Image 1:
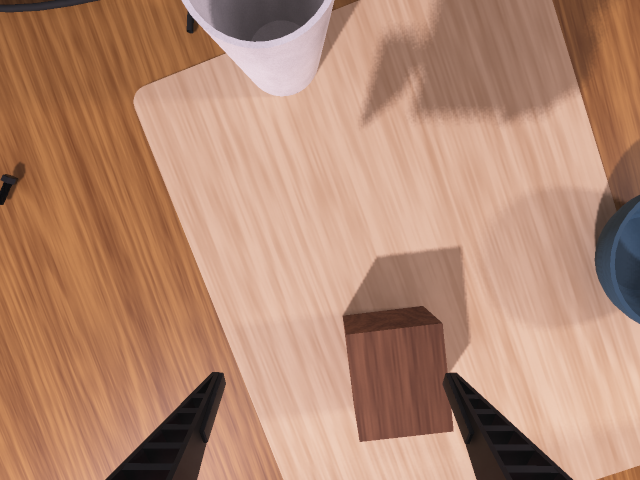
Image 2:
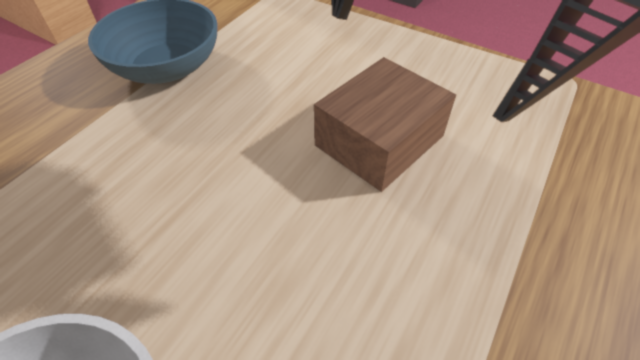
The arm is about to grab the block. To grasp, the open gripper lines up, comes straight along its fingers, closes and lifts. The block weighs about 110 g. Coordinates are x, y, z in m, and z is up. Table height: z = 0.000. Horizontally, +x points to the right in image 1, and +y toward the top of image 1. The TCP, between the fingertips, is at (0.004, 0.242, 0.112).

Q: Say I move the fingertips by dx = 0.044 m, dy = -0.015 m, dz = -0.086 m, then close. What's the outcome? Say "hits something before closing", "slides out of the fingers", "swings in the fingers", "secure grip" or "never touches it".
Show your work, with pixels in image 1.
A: Open fingertips: (328, 333) and (458, 333)
Their height above the table: 0.026 m
Way in: clear.
The fingers overlap it by 0.017 m from their tips.
Width at the pads: 0.064 m
Once gripped, the pads press on it about 5° from head-on.
Weight: about 110 g
Center of mass: (393, 368)
The pads can hold that.
Answer: secure grip
